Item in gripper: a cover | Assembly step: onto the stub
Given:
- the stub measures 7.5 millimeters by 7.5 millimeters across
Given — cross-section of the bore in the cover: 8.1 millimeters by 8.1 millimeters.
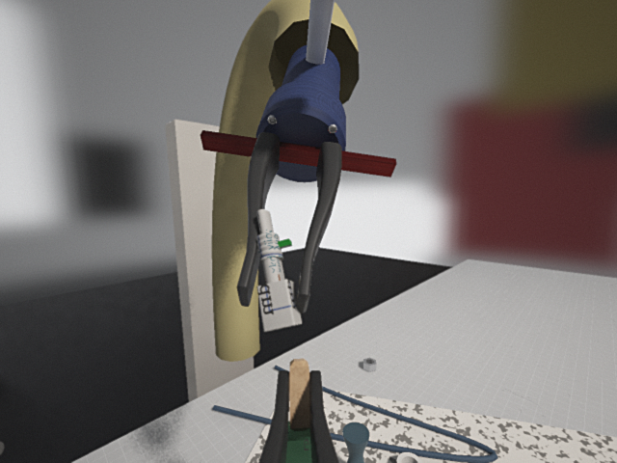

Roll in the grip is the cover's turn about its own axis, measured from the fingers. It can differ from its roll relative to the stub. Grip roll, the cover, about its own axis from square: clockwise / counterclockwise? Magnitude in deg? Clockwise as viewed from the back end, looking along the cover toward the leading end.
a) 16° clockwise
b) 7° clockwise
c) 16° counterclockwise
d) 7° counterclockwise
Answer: a

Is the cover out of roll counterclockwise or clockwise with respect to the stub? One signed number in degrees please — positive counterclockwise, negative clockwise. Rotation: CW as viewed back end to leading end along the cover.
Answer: -15

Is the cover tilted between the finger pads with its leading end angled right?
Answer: Yes

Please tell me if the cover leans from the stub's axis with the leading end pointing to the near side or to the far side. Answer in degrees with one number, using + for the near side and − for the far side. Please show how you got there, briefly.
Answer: If it were straight, the cover would be seen about 83° from end-on
It's seen about 90° from end-on
Its back end leans 90 - 83 = 7° to the far side, so its leading end points to the near side
Answer: 7

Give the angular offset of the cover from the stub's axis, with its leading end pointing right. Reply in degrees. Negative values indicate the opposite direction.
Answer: 10

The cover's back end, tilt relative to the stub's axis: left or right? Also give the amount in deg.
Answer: Left, 10°

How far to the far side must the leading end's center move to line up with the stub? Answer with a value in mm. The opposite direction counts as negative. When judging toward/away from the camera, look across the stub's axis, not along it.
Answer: 2.8

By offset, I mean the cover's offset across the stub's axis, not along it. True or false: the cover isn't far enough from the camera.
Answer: True

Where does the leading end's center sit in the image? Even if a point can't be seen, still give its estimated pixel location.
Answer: x=283, y=327

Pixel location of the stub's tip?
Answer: x=298, y=359

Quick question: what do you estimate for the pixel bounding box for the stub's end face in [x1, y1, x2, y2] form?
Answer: [293, 358, 304, 361]

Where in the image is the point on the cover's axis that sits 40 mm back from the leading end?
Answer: x=267, y=232

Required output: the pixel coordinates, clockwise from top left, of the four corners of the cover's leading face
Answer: x=263, y=332, x=295, y=325, x=302, y=323, x=273, y=330

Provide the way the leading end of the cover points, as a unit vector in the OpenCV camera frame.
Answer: [0.21, 0.94, -0.29]

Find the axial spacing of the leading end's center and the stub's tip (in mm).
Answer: 12.7 mm

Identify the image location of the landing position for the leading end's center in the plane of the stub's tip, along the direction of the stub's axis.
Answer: x=283, y=362

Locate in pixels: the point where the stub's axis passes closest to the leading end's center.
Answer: x=298, y=326

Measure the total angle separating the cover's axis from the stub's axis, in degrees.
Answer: 13°

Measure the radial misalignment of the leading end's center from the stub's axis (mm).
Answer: 6.5 mm
